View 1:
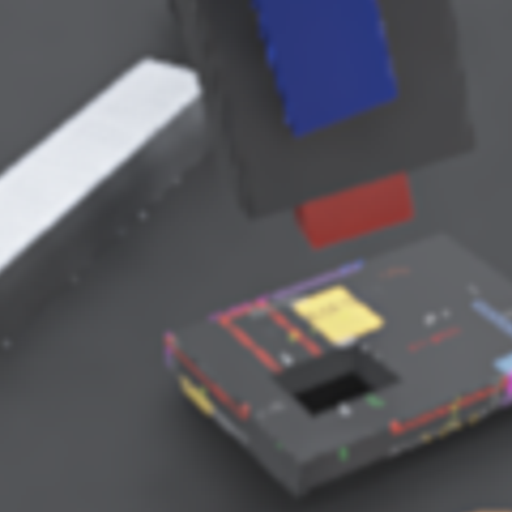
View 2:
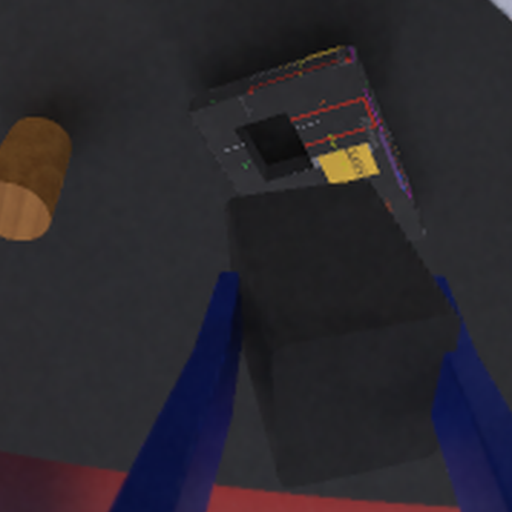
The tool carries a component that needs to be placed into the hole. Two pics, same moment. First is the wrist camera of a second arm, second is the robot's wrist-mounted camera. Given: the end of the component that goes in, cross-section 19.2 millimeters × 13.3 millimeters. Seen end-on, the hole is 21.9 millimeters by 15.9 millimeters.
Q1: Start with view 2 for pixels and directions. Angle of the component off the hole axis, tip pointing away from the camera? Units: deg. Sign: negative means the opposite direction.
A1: 14
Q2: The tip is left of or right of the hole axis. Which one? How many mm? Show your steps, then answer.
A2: Tip at (290, 234), hole at (275, 148)
Gap along the axis ≈ 30.9 mm
Pushed straight in, it lands at (293, 156)
Its miss has a component of 18.6 px right
Scale that way ≈ 3.51 px/mm
Offset = 18.6 / 3.51 = 5.3 mm
=> 5.3 mm right
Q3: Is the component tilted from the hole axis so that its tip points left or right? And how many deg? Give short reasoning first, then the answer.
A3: Tip at (290, 234)
50 mm back along its center line: (347, 367)
If it were straight, that would be at (283, 405)
The difference has a component of 59.6 px right
At about 4.83 px/mm, that's 59.6 / 4.83 = 12.3 mm
Its rear end leans asin(12.3 / 50) = 14° that way, so its tip points left
=> 14° left
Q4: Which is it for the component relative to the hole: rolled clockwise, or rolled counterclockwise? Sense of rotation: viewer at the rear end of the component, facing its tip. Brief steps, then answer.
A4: Across its tip, its midline runs from (266, 237) to (314, 230)
Matched to the hole, that would run from (268, 245) to (312, 223)
So it's rolled about 22° clockwise
=> Clockwise
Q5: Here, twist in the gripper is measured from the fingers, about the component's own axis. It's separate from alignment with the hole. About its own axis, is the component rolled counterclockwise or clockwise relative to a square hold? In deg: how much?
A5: 2° counterclockwise
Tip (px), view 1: (355, 224)
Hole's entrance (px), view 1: (335, 378)
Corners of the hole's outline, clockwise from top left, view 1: (266, 375), (355, 340), (404, 380), (313, 417)
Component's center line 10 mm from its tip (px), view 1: (343, 171)
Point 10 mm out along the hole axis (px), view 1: (338, 335)
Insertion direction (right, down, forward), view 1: [0.01, 0.69, 0.72]
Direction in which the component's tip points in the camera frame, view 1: [0.27, 0.81, 0.53]
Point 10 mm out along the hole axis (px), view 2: (273, 171)
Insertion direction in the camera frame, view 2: [0.02, -0.77, 0.64]
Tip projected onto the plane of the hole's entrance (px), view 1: (342, 361)
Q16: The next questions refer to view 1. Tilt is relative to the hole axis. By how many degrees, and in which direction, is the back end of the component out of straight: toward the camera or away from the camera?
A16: 11°, away from the camera
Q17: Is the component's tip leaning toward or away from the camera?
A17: It's leaning toward the camera.
